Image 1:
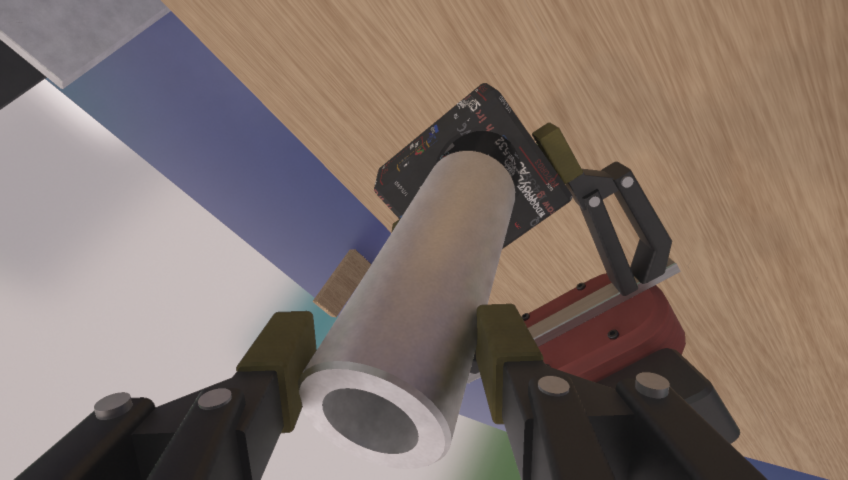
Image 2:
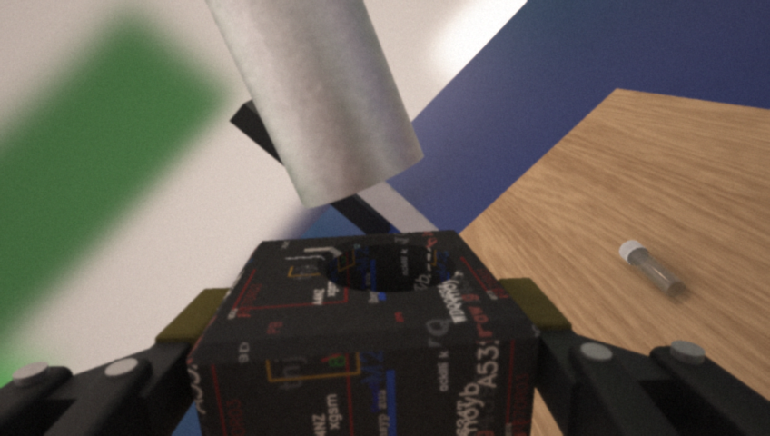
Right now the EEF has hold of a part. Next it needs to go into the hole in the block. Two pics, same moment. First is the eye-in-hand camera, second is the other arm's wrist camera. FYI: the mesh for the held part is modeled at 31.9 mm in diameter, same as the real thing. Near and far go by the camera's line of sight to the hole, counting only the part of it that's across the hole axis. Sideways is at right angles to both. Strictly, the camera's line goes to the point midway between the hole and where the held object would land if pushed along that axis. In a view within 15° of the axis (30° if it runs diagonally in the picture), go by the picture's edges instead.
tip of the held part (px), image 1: (470, 192)
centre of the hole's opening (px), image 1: (480, 173)
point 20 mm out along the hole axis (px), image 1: (488, 189)
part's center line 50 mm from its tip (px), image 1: (432, 279)
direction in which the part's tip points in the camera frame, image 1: [0.29, -0.55, 0.78]
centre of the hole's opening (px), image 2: (390, 258)
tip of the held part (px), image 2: (363, 180)
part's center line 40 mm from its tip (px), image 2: (292, 16)
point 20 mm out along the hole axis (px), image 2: (388, 181)
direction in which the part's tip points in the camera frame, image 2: [0.38, 0.89, 0.23]
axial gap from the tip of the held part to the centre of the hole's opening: 20.0 mm
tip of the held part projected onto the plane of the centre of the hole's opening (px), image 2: (366, 255)
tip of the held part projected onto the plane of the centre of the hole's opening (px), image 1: (464, 176)
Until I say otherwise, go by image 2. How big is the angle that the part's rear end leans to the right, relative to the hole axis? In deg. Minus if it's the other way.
-21
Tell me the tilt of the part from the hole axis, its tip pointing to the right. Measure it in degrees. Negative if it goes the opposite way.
21
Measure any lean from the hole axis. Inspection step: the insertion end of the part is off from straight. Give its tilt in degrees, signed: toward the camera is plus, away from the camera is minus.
3°
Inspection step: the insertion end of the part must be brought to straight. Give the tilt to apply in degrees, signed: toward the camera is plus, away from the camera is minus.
-3°
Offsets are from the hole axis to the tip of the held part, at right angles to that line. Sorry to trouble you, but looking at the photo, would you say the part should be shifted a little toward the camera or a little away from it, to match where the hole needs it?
toward
